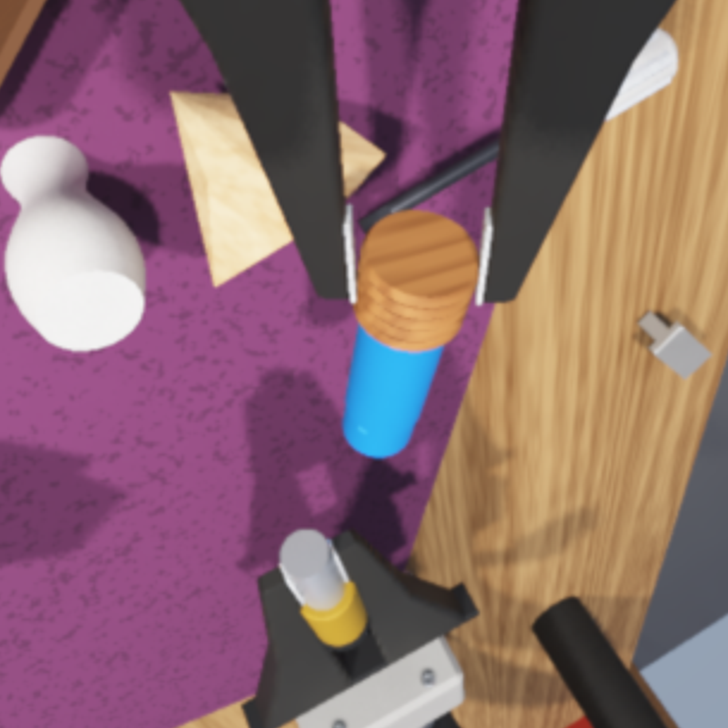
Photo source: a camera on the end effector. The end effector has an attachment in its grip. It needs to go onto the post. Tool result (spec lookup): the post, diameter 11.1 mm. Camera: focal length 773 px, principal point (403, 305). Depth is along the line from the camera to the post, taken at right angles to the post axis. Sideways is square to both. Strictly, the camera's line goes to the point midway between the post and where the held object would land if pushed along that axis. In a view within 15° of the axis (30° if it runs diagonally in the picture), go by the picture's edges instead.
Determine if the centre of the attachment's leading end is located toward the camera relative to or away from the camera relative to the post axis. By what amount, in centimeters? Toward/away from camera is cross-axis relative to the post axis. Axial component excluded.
Away, 2.15 cm

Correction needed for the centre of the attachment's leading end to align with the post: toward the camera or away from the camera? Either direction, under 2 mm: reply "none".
Toward

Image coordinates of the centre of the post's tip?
(304, 553)

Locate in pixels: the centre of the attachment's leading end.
(377, 425)

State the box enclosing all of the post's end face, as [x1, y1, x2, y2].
[280, 529, 328, 578]

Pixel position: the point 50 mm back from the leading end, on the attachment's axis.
(409, 303)

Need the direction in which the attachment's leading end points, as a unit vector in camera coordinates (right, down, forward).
[-0.15, 0.59, 0.80]

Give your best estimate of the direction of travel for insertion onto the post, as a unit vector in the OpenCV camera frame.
[0.08, 0.58, 0.81]

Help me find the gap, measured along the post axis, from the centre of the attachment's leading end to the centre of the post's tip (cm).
0.43 cm

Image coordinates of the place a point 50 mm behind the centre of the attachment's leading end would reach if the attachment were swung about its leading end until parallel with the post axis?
(350, 305)

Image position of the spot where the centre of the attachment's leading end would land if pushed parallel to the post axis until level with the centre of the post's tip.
(379, 433)

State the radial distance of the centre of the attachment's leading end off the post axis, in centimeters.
3.37 cm
